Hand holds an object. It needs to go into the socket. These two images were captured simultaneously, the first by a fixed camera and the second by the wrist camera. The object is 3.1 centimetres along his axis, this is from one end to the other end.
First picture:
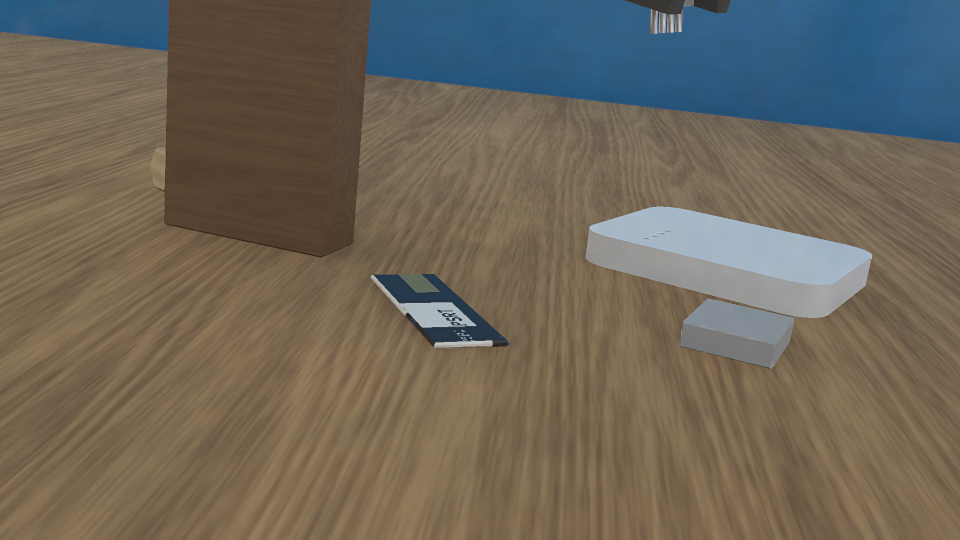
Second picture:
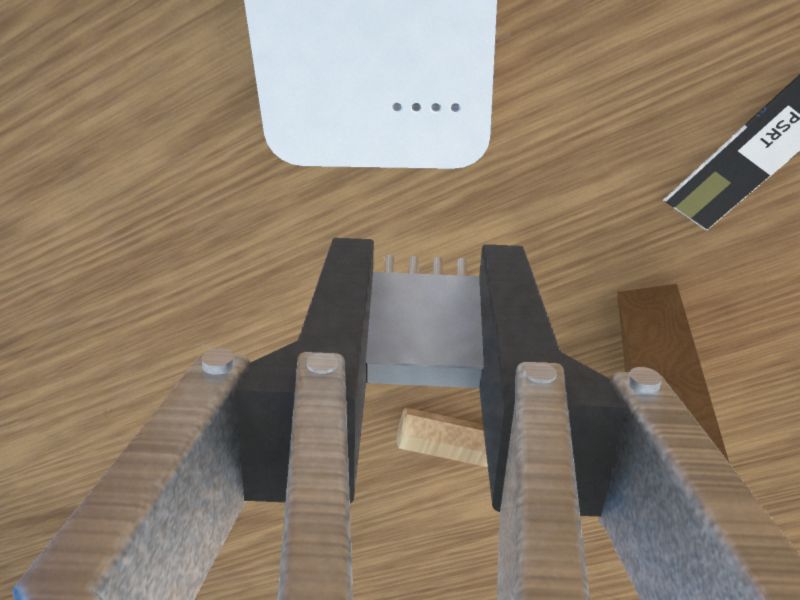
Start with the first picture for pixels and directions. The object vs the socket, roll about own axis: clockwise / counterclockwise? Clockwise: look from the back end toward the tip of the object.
Clockwise
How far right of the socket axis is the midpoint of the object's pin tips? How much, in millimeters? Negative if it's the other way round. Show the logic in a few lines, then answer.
Tip at [666, 32], socket at [657, 234]
Gap along the axis ≈ 58.0 mm
Pushed straight in, it lands at [636, 231]
Its miss has a component of 21.7 px left
Scale that way ≈ 3.41 px/mm
Offset = 21.7 / 3.41 = 6.4 mm
Answer: -6.4
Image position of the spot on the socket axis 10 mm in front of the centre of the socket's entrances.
[662, 201]
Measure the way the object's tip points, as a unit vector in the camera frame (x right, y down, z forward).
[0.00, 0.97, 0.25]
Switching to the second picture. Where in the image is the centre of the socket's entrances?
[425, 107]
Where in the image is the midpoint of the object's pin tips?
[425, 259]
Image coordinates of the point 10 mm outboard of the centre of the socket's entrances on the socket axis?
[423, 126]
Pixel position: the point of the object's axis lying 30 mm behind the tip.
[424, 370]
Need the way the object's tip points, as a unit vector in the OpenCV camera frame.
[0.03, -0.72, 0.70]
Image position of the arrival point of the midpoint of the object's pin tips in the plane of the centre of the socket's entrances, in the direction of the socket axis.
[437, 127]
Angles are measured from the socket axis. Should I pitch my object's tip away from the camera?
Yes.
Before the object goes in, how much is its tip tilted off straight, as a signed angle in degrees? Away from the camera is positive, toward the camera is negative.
-6°
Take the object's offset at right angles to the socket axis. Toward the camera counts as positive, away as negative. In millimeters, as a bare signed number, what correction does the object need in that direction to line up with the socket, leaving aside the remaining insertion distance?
5.3
